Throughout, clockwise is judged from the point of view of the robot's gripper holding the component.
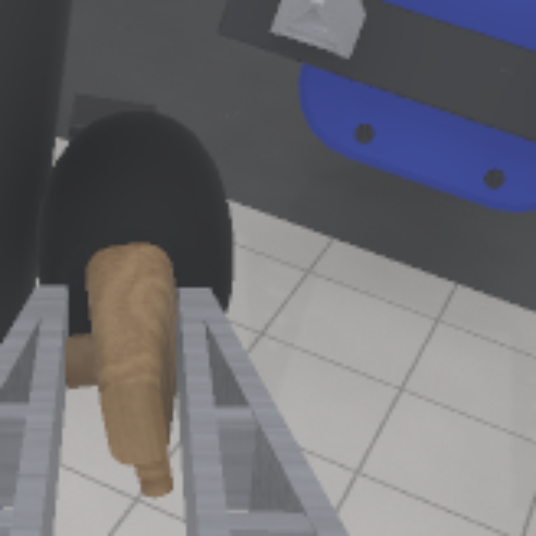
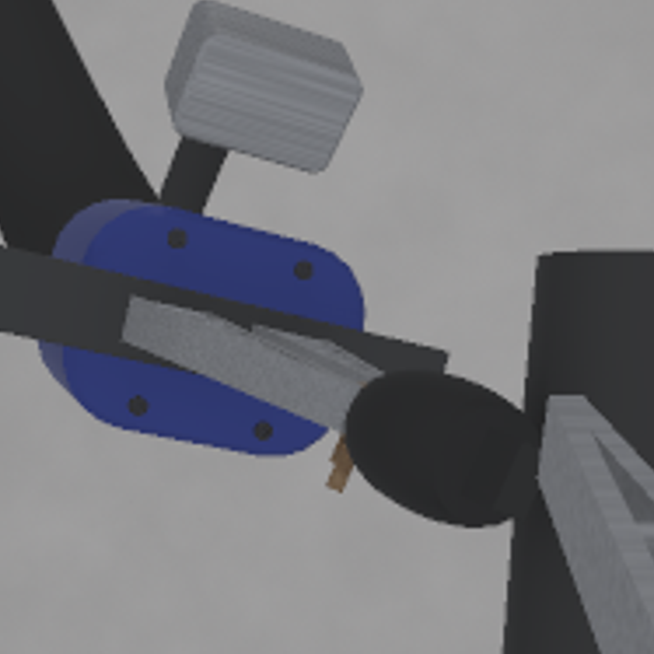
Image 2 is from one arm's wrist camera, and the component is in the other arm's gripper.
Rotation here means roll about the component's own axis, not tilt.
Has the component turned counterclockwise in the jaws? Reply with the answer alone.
Yes
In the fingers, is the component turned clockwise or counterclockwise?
Counterclockwise
